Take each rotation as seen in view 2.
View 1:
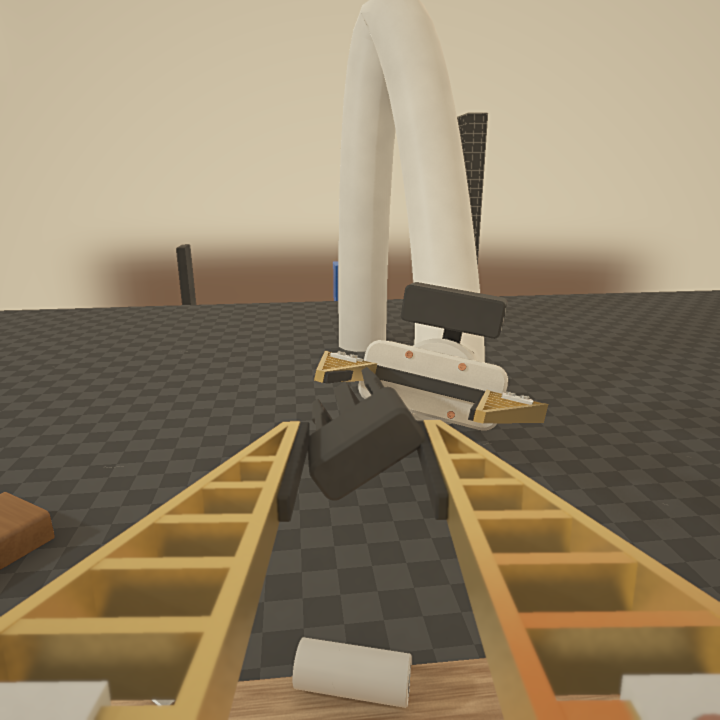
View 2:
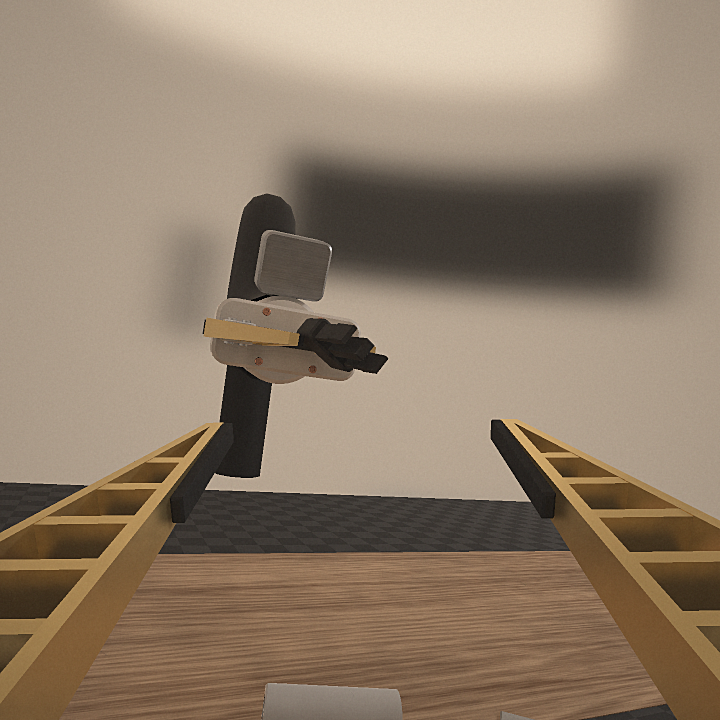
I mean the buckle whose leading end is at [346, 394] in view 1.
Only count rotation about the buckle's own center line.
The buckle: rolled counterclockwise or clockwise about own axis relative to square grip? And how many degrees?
clockwise, 32 deg
